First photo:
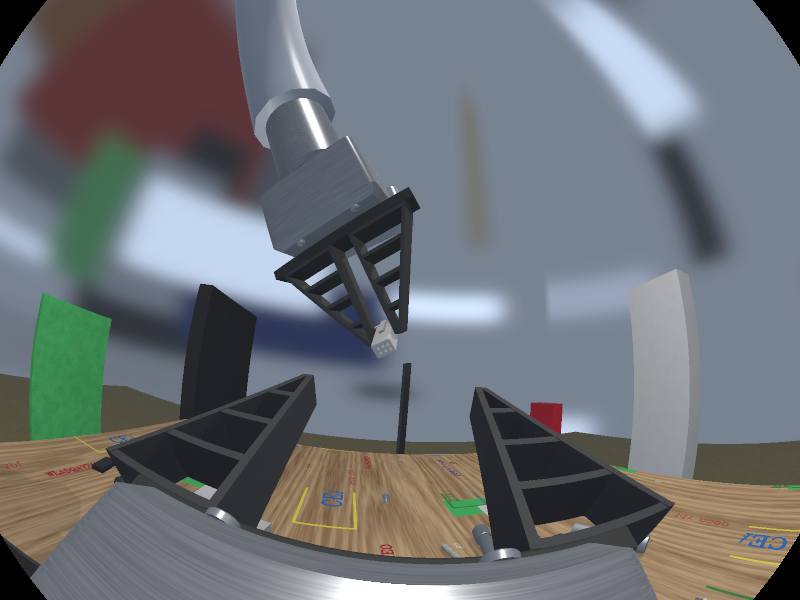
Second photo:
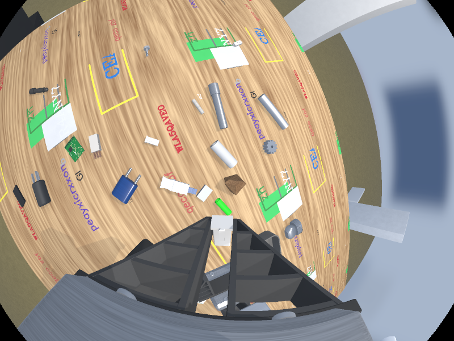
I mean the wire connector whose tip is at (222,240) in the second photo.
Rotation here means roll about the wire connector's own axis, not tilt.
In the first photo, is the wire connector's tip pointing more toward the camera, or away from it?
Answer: toward
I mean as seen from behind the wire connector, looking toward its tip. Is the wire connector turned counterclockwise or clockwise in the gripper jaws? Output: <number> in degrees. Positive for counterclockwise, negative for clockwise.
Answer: 2.3
